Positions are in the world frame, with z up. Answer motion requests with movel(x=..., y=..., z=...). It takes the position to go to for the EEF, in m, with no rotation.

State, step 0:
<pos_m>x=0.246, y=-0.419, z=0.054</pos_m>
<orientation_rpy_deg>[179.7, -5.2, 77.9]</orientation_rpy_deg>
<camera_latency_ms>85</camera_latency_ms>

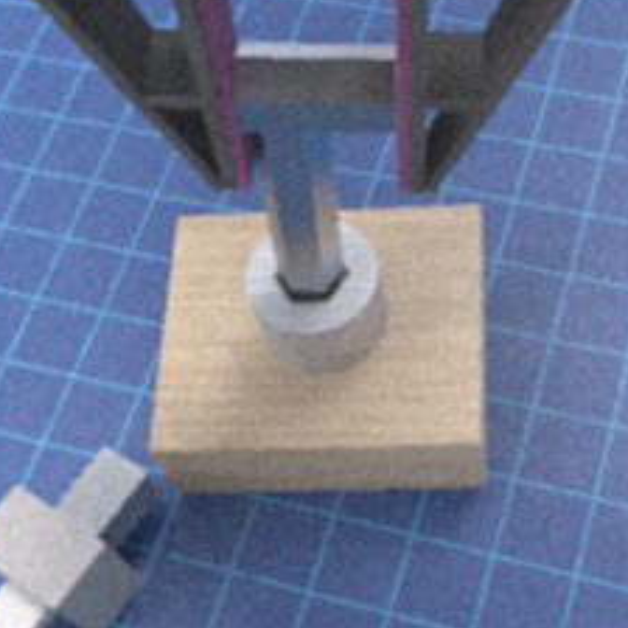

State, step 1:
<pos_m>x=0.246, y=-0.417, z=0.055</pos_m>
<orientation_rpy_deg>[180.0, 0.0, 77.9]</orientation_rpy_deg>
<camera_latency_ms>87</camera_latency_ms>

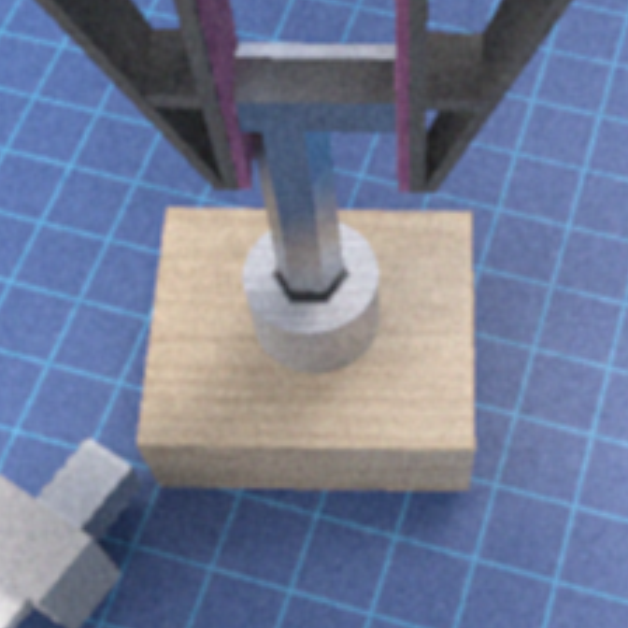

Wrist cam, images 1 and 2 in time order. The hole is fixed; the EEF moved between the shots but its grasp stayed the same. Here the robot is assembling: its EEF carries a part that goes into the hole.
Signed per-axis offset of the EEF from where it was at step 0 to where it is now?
x=0.000, y=0.002, z=0.001
